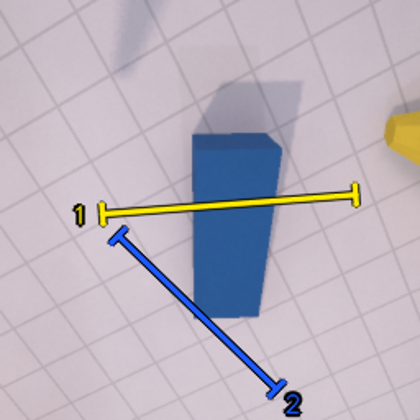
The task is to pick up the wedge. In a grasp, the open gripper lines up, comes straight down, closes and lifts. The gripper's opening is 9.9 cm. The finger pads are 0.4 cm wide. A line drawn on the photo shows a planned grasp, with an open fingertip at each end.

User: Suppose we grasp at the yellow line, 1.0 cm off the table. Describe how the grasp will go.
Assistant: It's held firmly, and lifts cleanly.
